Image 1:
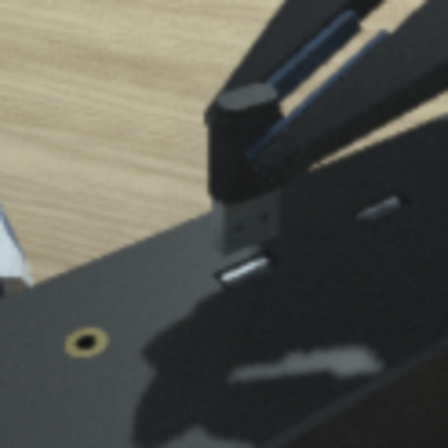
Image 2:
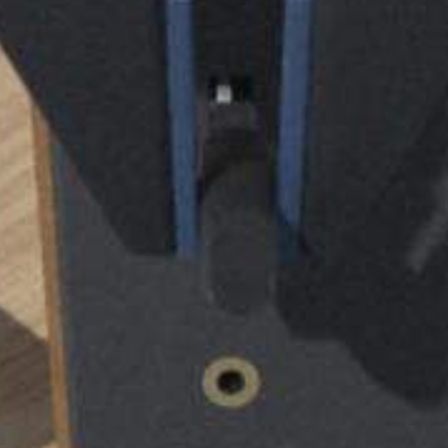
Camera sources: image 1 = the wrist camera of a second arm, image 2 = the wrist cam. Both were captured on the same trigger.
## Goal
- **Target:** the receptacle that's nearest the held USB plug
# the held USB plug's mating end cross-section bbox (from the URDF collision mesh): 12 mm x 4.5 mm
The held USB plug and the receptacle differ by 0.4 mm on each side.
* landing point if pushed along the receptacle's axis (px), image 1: [246, 268]
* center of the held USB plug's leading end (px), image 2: [231, 154]
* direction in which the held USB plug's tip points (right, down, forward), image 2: [-0.02, -0.56, 0.83]
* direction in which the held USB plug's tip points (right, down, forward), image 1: [-0.08, 0.83, 0.55]
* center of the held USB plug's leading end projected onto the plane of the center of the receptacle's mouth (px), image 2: [231, 131]
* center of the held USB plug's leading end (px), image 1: [245, 240]
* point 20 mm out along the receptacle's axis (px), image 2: [230, 201]
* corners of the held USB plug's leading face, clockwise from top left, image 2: [210, 100], [252, 100], [251, 206], [211, 206]

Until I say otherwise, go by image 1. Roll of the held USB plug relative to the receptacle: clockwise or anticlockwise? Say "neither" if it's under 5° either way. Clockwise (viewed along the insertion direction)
neither

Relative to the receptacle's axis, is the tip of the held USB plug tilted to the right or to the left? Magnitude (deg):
4° left
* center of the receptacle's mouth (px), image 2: [231, 130]

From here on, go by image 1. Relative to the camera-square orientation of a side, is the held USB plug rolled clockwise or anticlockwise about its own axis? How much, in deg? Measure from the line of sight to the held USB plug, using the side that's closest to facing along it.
33° anticlockwise
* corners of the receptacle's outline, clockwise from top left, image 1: [211, 274], [267, 248], [283, 262], [226, 288]
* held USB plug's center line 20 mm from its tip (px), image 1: [246, 151]
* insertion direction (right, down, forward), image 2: [0.02, -0.60, 0.80]
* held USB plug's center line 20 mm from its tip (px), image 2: [237, 219]
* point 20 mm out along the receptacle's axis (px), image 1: [242, 182]
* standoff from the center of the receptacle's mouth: 7 mm
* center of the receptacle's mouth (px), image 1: [247, 268]
